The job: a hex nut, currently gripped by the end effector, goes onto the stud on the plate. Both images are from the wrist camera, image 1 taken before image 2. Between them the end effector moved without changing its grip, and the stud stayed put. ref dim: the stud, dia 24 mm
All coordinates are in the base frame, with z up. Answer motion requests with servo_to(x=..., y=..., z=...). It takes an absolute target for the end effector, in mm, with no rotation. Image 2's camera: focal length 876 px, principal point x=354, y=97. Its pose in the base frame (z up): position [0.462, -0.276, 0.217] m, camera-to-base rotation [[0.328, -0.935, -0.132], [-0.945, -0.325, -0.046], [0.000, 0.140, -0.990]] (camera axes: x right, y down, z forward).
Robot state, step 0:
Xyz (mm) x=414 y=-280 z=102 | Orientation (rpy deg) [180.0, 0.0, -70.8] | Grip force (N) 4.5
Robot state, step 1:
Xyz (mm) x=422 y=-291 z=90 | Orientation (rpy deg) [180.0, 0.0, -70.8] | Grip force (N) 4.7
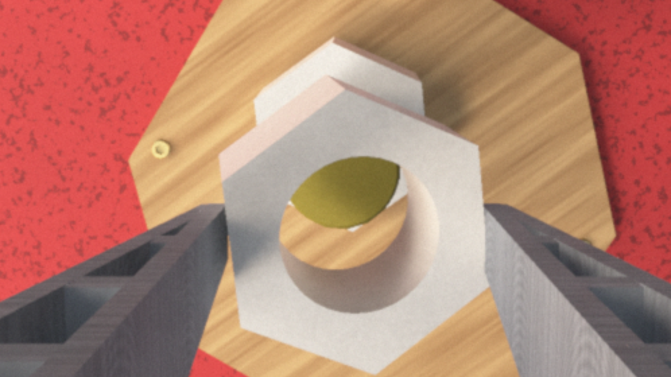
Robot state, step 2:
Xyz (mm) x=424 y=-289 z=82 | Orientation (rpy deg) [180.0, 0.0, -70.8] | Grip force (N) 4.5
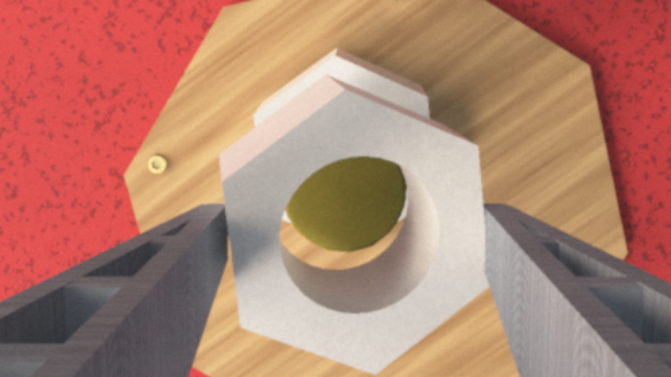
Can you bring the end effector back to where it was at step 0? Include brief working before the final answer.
Now at x=424 y=-289 z=82
Move by x=-10 y=9 z=20
x: 424 - 10 = 414
y: -289 + 9 = -280
z: 82 + 20 = 102
=> servo_to(x=414, y=-280, z=102)
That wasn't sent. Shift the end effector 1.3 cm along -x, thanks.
servo_to(x=411, y=-289, z=82)
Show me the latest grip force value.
4.5 N
